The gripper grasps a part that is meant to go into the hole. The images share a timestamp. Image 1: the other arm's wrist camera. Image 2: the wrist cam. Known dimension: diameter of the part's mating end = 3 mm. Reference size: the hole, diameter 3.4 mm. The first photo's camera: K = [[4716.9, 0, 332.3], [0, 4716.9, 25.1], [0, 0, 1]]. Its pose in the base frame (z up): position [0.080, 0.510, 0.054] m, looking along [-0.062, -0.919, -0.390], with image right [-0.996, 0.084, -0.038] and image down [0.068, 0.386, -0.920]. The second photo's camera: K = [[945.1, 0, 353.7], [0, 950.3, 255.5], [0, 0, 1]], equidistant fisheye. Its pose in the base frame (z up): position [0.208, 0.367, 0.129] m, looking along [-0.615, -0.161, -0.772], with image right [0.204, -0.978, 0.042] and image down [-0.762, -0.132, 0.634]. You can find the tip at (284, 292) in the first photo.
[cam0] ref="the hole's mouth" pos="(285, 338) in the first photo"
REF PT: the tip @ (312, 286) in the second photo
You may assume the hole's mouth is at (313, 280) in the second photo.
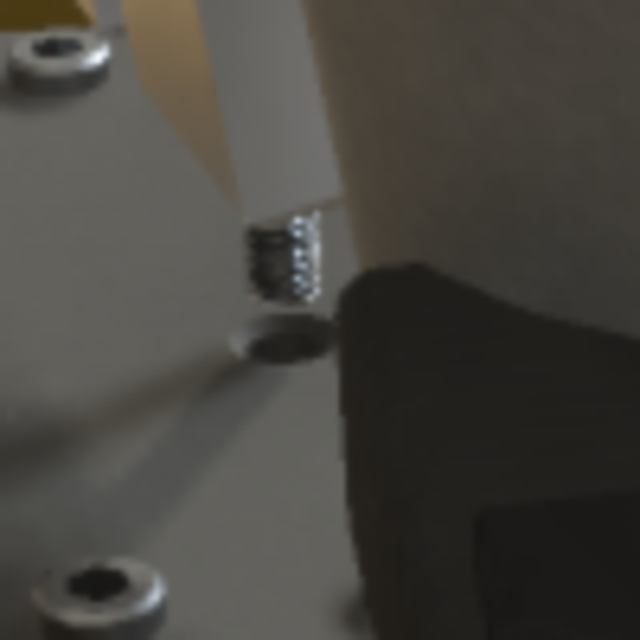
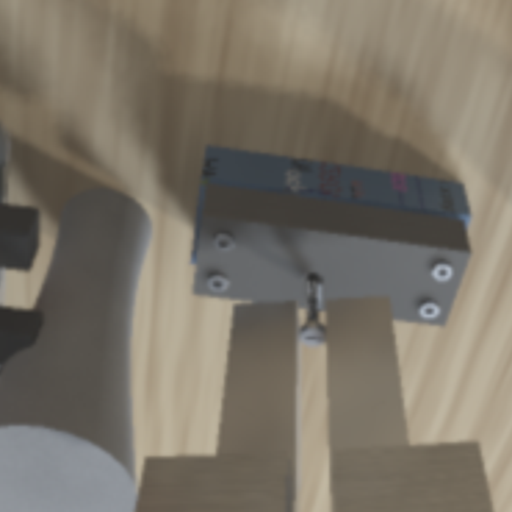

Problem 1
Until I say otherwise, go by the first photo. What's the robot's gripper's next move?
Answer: It's lined up and straight, so slide it straight in.
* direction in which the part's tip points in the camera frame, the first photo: [0.04, 0.92, 0.39]
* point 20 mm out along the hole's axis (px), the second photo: (314, 343)
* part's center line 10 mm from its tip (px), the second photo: (313, 317)
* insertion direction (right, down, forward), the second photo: [-0.04, -0.63, 0.77]
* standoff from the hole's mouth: 2.1 mm
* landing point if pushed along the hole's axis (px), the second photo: (312, 280)
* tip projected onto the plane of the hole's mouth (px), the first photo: (286, 338)
